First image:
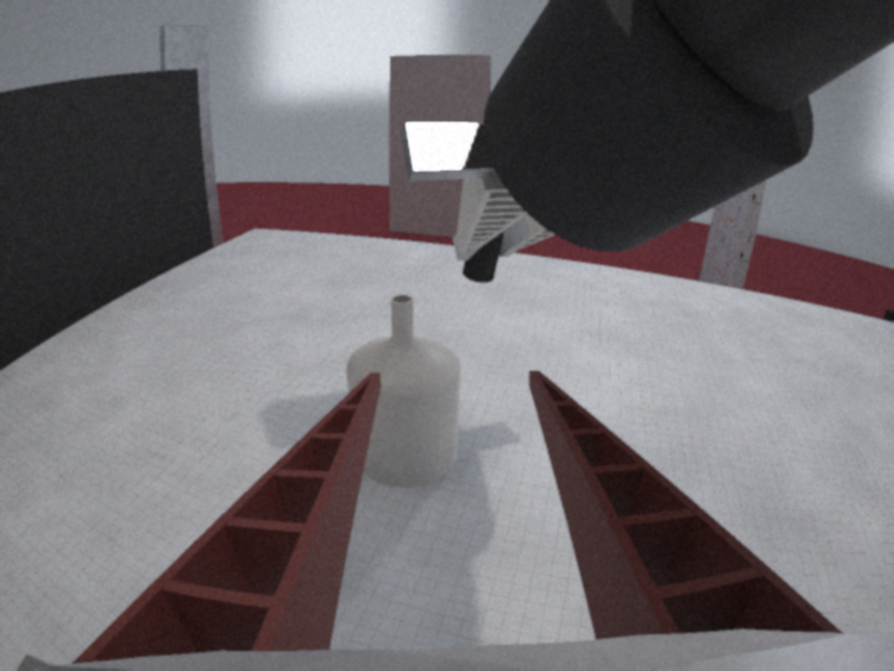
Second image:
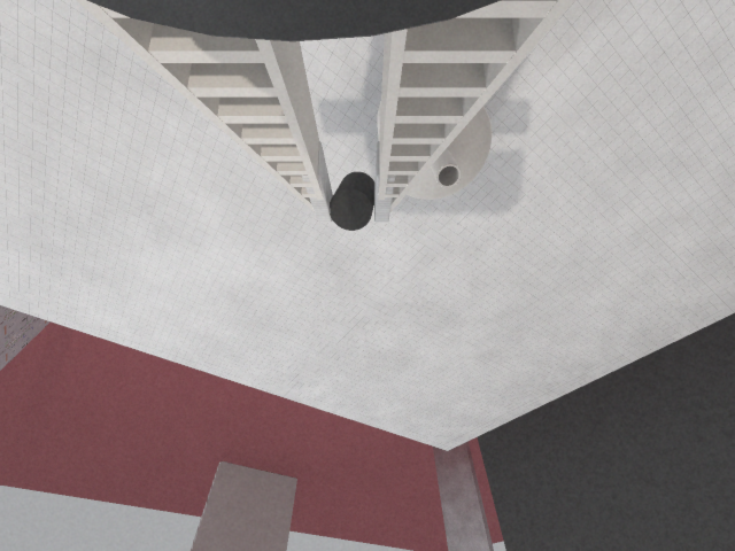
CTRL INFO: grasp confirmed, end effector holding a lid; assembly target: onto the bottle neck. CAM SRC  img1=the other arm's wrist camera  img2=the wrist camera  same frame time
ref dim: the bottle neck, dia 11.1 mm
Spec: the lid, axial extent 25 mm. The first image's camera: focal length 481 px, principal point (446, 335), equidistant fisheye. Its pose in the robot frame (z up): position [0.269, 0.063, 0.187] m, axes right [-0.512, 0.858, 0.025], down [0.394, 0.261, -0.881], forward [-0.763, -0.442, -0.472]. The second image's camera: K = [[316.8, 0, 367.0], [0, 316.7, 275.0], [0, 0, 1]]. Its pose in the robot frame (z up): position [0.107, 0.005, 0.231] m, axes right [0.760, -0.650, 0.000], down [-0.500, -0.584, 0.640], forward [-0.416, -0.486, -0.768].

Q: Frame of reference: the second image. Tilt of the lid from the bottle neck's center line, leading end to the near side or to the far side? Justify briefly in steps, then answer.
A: Leading end at (358, 190)
20 mm back along its center line: (352, 206)
If it were straight, that would be at (357, 212)
The difference has a component of 7.2 px to the near side
At about 2.36 px/mm, that's 7.2 / 2.36 = 3.1 mm
Its tail end leans asin(3.1 / 20) = 9° that way, so its leading end points to the far side
Answer: Far side
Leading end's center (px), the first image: (478, 275)
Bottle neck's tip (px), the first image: (402, 299)
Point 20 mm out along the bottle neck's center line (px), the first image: (401, 259)
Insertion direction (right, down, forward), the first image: [-0.02, 0.88, 0.47]
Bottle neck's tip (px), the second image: (448, 176)
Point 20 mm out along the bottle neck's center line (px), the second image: (458, 196)
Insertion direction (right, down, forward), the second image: [0.00, -0.64, 0.77]
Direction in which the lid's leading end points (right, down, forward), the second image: [0.09, -0.53, 0.84]
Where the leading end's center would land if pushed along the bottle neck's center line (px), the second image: (358, 184)
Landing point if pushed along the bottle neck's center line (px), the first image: (477, 287)
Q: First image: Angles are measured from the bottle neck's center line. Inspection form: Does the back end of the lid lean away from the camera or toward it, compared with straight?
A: The back end leans 6° toward the camera.
